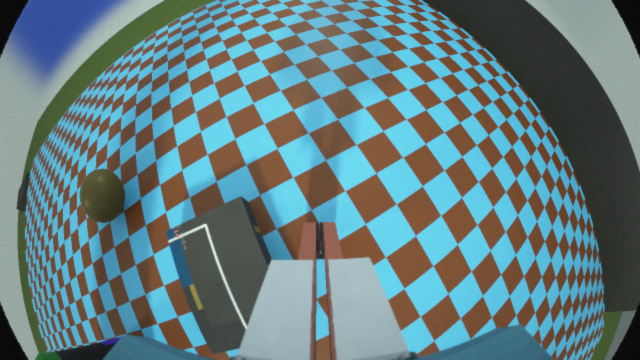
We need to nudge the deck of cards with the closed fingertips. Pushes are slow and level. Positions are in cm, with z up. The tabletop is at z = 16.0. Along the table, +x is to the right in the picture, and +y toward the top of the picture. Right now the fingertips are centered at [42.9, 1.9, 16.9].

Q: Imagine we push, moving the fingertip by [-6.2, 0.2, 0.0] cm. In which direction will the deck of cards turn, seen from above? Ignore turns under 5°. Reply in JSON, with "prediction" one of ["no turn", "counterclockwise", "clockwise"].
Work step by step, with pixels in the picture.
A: The push goes from [319, 230] to [230, 225].
In the picture, it goes mostly left.
The center of mass is at [227, 279].
The push's line passes above the center of mass.
Pushing left, above the center of mass, turns it counterclockwise.
Answer: {"prediction": "counterclockwise"}

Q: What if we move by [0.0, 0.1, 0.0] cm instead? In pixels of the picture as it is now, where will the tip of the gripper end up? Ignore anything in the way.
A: [320, 229]

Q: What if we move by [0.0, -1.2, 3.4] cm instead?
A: [319, 247]
